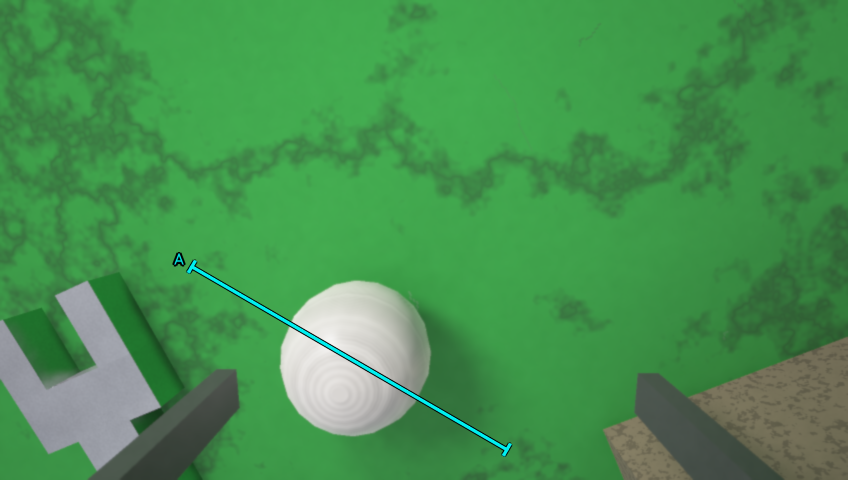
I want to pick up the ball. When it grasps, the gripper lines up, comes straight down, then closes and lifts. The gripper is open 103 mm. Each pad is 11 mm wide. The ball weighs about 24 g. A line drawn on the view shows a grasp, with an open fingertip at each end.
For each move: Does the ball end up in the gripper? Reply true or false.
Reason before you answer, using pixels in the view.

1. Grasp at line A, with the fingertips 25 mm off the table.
Open fingertips: (191, 266) and (506, 449)
Way in: clear.
The fingers overlap it by 17 mm from their tips.
Width at the pads: 40 mm
Once gripped, the pads press on it about 10° from head-on.
Weight: about 24 g
Center of mass: (358, 353), 0 mm horizontally from the middle of where it's gripped
The pads can hold that.
Answer: true
